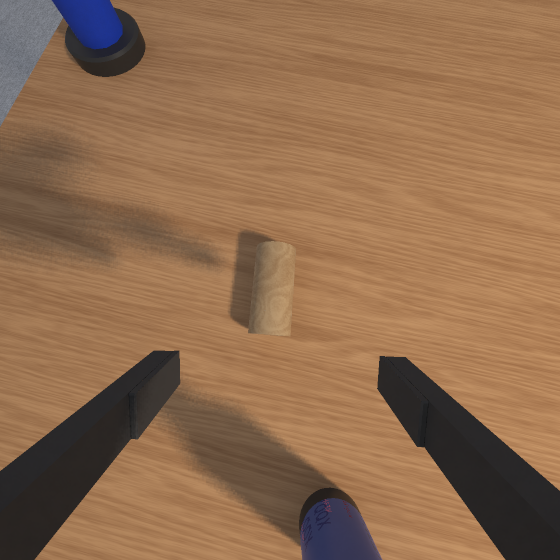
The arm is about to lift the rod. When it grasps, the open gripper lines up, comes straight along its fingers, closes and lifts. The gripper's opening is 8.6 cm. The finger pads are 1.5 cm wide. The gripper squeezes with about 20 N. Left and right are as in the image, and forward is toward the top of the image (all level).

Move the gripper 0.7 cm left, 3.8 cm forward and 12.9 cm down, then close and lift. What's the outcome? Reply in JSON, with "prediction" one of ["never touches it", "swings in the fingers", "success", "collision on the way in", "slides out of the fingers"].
{"prediction": "success"}

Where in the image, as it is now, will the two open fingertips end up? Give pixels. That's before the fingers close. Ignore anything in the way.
(228, 311) and (317, 314)

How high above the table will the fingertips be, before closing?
0.8 cm
